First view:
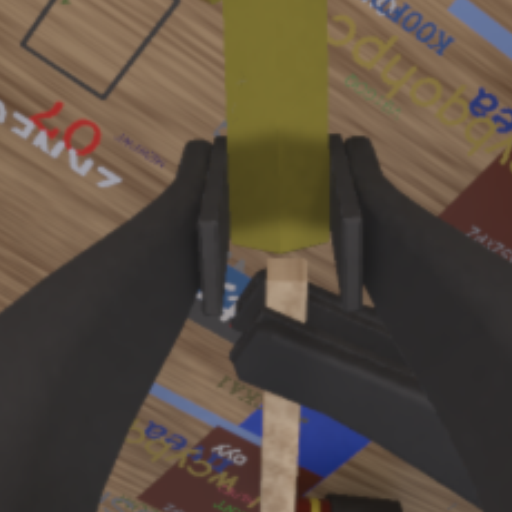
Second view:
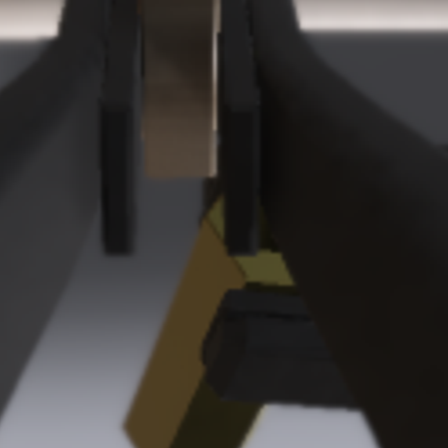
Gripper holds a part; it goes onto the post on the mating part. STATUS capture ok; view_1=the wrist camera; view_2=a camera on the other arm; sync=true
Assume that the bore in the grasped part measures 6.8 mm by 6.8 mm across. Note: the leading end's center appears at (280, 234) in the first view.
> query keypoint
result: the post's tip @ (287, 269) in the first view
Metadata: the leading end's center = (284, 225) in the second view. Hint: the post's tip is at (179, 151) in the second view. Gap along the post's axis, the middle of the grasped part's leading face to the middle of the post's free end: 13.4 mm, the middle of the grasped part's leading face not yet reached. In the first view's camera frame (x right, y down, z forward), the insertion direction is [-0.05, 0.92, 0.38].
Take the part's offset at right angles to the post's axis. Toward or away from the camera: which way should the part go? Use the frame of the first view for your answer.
Away from the camera
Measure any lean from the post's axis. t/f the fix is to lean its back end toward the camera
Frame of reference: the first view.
true
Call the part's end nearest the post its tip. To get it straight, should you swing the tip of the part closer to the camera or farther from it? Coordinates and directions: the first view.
farther
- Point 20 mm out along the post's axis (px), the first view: (291, 159)
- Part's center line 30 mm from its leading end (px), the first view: (275, 26)
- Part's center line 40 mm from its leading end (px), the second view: (196, 411)
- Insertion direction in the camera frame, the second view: [0.02, -0.78, -0.63]
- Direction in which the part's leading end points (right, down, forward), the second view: [0.23, -0.73, -0.65]
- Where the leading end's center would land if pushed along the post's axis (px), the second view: (290, 136)
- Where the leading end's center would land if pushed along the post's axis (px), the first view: (277, 308)
